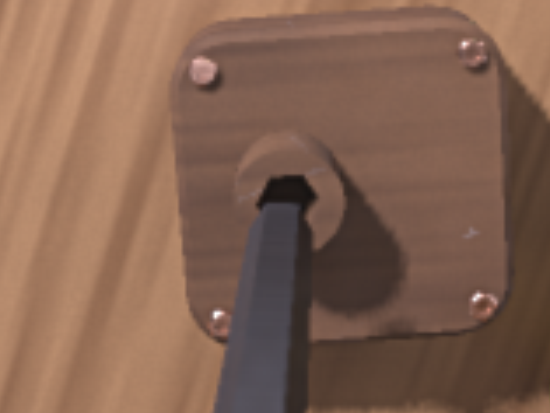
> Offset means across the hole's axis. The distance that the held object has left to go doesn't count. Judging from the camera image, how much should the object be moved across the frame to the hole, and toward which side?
1 mm toward the right

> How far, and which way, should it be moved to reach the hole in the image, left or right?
1 mm right

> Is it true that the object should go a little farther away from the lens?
No

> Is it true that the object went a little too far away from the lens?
Yes

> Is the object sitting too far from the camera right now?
Yes

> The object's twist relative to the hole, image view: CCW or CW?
CW

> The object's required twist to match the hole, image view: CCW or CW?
CCW

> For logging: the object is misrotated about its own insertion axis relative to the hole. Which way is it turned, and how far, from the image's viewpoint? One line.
clockwise 7 degrees

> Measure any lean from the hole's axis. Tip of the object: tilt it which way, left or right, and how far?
2° to the left

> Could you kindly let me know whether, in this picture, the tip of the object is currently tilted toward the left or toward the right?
The tip is tilted toward the right.
